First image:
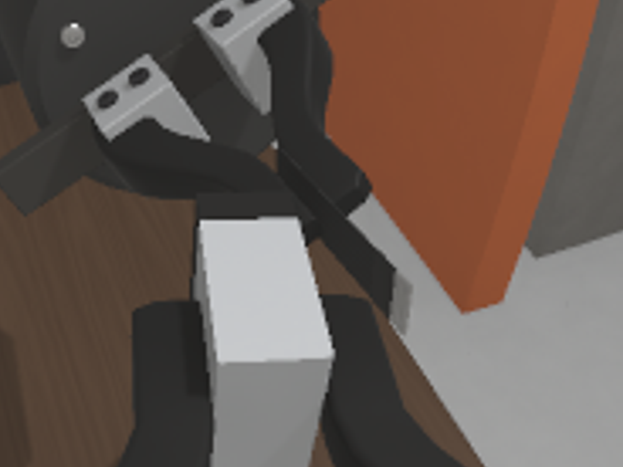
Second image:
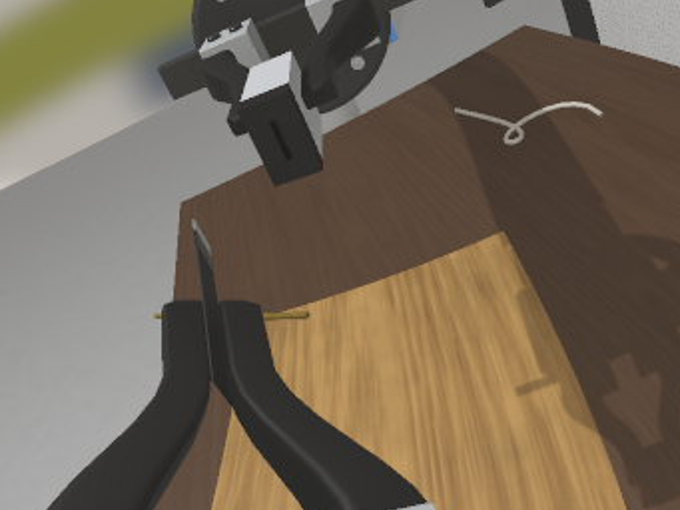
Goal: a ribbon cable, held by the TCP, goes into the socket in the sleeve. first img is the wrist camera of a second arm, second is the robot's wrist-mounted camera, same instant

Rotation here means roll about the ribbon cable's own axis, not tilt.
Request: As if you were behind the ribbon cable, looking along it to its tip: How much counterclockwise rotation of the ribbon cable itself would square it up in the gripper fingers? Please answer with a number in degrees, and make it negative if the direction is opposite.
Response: -30

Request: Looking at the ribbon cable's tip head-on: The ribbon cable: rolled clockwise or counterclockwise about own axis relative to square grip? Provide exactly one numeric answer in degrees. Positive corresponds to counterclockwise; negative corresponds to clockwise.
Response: -30

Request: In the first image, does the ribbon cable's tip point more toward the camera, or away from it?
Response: Toward

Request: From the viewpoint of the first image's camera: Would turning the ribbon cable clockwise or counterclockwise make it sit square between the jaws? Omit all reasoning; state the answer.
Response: Counterclockwise
